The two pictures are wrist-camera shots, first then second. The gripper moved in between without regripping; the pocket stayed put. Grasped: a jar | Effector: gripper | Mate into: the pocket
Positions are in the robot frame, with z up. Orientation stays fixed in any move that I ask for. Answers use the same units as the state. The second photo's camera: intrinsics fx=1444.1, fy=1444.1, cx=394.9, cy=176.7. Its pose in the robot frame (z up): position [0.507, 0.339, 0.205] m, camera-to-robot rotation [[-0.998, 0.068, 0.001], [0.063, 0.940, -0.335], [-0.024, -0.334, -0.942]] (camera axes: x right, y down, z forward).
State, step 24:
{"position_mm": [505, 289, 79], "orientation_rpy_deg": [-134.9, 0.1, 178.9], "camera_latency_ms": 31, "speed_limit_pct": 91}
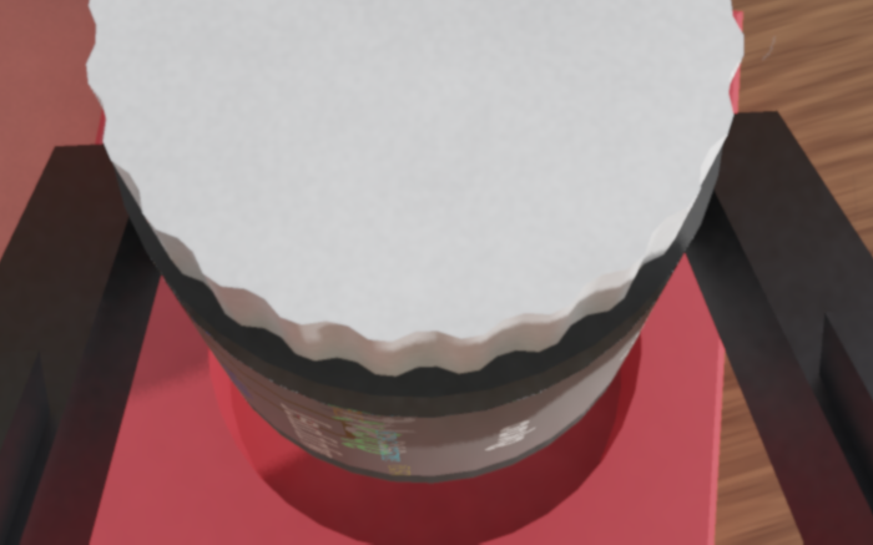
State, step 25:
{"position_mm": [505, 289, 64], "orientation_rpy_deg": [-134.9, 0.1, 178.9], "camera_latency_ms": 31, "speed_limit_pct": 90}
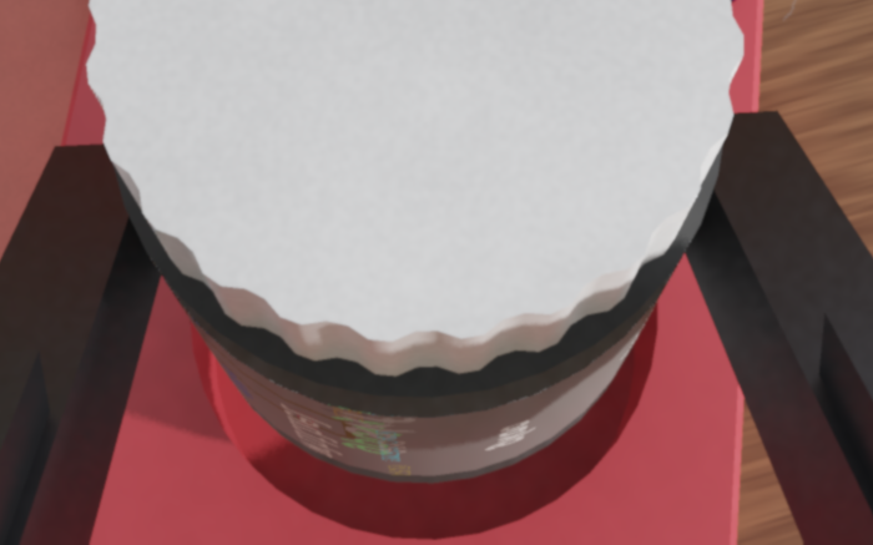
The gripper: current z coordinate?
64
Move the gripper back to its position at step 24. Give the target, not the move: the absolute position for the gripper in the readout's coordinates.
[505, 289, 79]
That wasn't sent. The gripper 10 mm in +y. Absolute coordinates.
[505, 299, 64]
